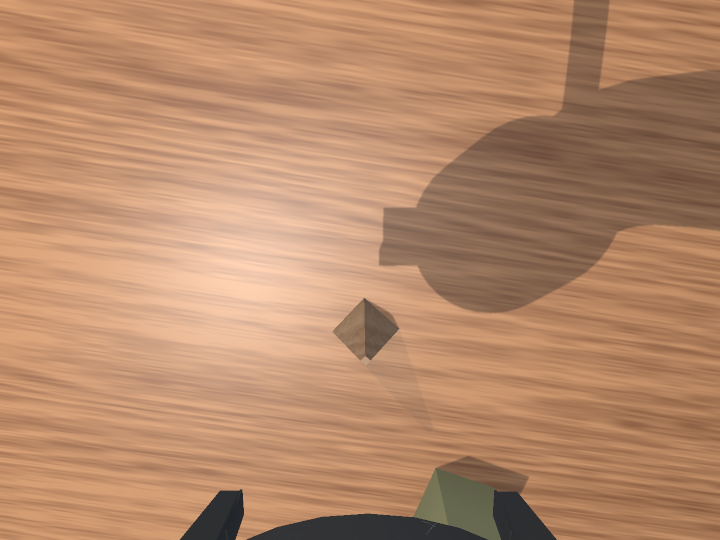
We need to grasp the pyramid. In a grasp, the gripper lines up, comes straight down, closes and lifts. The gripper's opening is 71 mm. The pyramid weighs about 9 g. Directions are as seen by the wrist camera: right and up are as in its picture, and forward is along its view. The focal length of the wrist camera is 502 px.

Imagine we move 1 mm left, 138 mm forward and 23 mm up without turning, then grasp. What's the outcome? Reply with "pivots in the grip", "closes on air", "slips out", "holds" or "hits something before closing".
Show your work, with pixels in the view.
Open fingertips: [298, 346] and [426, 346]
Their height above the table: 27 mm
Way in: clear.
The fingers overlap it by 20 mm from their tips.
Width at the pads: 19 mm
Once gripped, the pads press on it about 20° from head-on.
Weight: about 9 g
Center of mass: [365, 337], 0 mm horizontally from the middle of where it's gripped
The pads can hold that.
Answer: holds

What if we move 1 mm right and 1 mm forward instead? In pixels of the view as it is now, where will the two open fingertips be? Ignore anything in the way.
[249, 499] and [497, 500]

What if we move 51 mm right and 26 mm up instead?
[422, 411] and [674, 412]

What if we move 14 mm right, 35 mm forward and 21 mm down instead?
[304, 515] and [505, 516]

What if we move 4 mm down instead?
[243, 517] and [493, 518]
